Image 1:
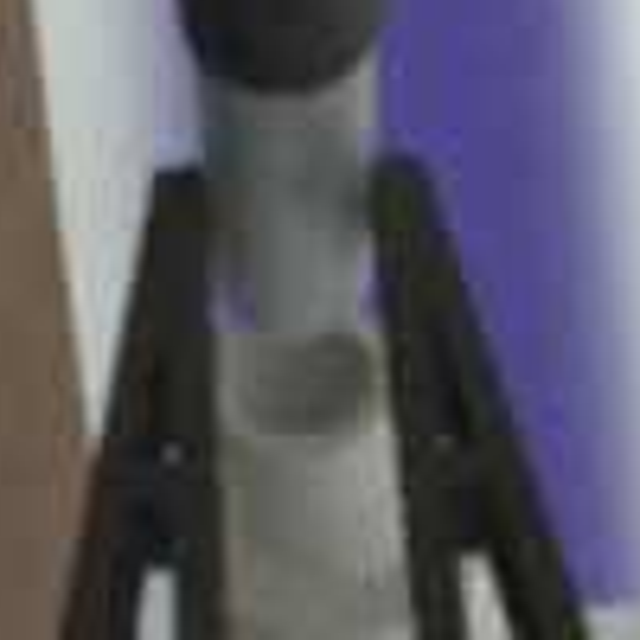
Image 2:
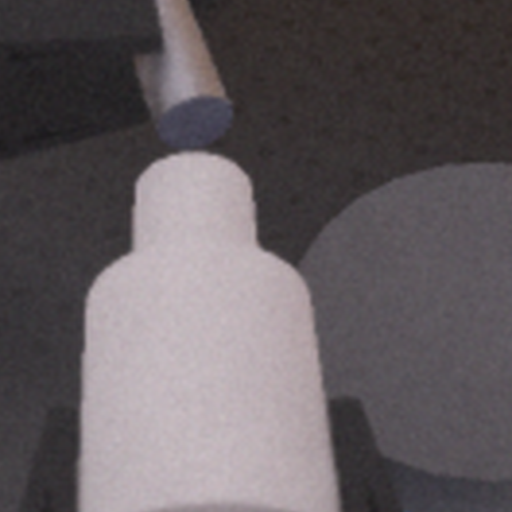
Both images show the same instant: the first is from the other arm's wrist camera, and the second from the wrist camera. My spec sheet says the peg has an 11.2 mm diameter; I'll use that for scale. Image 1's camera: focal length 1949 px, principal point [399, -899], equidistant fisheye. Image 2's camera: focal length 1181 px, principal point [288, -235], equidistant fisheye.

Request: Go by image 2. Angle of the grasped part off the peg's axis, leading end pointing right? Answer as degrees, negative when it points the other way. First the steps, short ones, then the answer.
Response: Leading end at [193, 193]
30 mm back along its center line: [201, 368]
If it were straight, that would be at [263, 375]
The difference has a component of 53.6 px left
At about 8.38 px/mm, that's 53.6 / 8.38 = 6.4 mm
Its tail end leans asin(6.4 / 30) = 12° that way, so its leading end points right
Answer: 12

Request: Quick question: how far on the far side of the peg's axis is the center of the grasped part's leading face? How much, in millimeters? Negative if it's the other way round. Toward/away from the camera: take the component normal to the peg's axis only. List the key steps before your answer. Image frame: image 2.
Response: Image 2: leading end at [193, 193], peg at [195, 122]
Image 1: leading end at [301, 377], peg at [293, 274]
Let g be the gap along the axis, d the offset away from image 2's camera, and s the offset to the right in image 2
s ≈ -3.8 mm
In image 2 it looks 9.0 mm out along the axis: 0.77 g + 0.64 d + 0.01 s = 9.0
In image 1 it looks 0.2 mm across the axis (right is positive): -0.99 d + 0.16 s = 0.2
Solving: g = 12.4 mm, d = -0.8 mm
Answer: -0.8

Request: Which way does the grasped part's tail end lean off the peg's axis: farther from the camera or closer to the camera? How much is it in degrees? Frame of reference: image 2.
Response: 10° closer

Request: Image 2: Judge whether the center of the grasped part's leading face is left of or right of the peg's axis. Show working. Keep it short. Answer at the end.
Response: Leading end at [193, 193], peg at [195, 122]
Gap along the axis ≈ 12.5 mm
Pushed straight on, it lands at [169, 128]
Its miss has a component of 26.2 px left
Scale that way ≈ 6.95 px/mm
Offset = 26.2 / 6.95 = 3.8 mm
Answer: Left
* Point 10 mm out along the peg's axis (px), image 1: [295, 323]
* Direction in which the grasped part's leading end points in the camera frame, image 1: [-0.13, -0.94, -0.31]
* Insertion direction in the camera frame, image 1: [0.02, -0.85, -0.52]
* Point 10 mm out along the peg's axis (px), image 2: [215, 174]
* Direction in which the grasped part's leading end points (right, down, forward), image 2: [-0.09, -0.41, 0.91]
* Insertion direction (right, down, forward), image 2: [-0.33, -0.50, 0.80]
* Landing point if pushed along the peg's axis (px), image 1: [298, 319]
